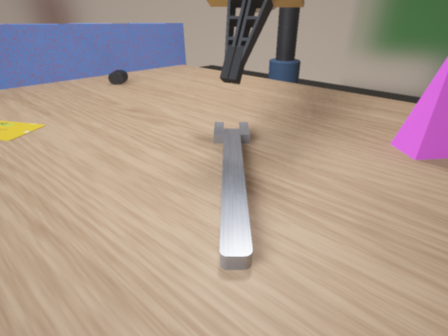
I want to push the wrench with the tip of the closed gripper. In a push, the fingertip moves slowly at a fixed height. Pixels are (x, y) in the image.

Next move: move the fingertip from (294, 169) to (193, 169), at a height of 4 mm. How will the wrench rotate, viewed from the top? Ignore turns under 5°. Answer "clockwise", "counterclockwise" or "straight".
clockwise
